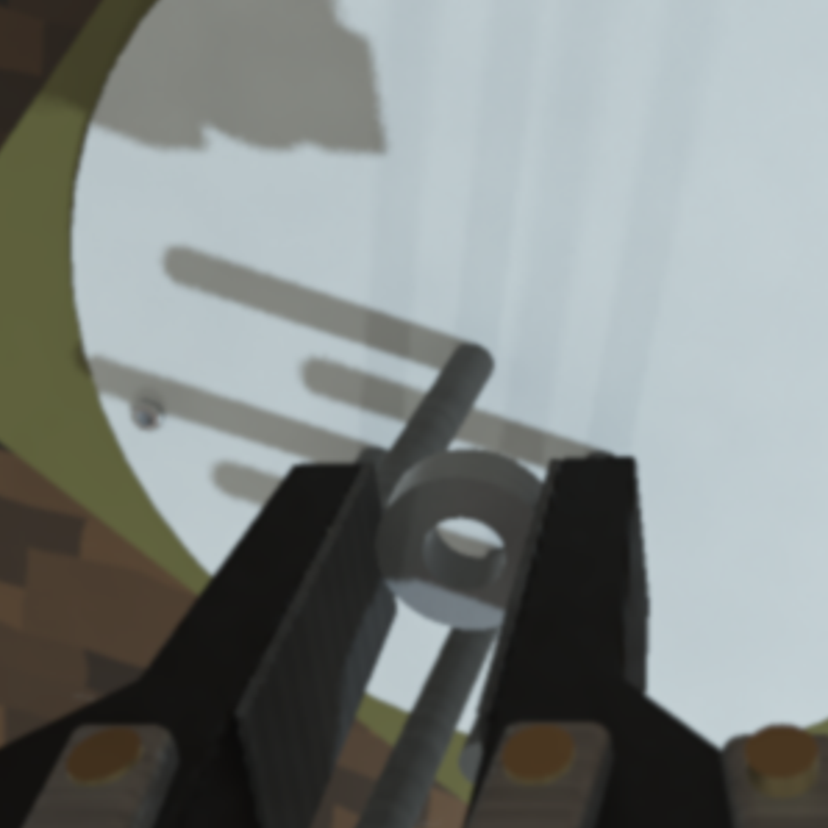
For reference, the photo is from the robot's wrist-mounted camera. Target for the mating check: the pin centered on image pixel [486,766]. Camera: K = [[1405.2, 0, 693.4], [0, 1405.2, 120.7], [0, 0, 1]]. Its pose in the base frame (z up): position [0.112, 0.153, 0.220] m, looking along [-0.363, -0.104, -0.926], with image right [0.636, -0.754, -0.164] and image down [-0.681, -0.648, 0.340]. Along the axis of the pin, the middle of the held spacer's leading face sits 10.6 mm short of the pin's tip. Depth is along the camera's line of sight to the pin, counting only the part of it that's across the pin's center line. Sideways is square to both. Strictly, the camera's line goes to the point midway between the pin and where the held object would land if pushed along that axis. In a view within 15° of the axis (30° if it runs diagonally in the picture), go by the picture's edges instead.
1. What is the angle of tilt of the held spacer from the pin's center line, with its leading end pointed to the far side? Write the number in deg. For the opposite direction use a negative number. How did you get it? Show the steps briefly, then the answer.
If it were straight, the held spacer would be seen about 40° from end-on
It's seen about 37° from end-on
Its rear end leans 40 - 37 = 3° to the near side, so its leading end points to the far side
=> +3

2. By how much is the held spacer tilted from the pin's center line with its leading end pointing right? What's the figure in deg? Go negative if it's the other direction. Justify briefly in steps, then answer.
Leading end at (475, 522)
10 mm back along its center line: (450, 591)
If it were straight, that would be at (439, 593)
The difference has a component of 9.8 px right
At about 11.67 px/mm, that's 9.8 / 11.67 = 0.8 mm
Its rear end leans asin(0.8 / 10) = 5° that way, so its leading end points left
=> -5

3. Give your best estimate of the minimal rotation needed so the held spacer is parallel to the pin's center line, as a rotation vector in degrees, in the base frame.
[-4, -5, 0]

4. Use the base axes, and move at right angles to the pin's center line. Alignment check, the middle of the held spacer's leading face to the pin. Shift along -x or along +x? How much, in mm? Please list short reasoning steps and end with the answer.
Move right ≈ 10.9 mm, along [0.31, -0.95, 0.00]
Move to the far side ≈ 38.8 mm, along [-0.95, -0.31, 0.00]
x: 10.9 × 0.31 + 38.8 × -0.95 = -33.5 mm
=> -x, 33.5 mm

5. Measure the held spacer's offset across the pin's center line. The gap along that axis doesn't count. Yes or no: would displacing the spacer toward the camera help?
No

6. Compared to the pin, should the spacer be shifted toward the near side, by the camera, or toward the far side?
Toward the far side, 38.8 mm.

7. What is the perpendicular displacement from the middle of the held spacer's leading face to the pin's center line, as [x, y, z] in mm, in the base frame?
[-33.4, -22.5, 0.0]
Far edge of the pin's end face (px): (477, 786)
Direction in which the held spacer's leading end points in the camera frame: [0.07, -0.32, 0.94]
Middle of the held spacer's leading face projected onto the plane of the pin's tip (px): (508, 457)
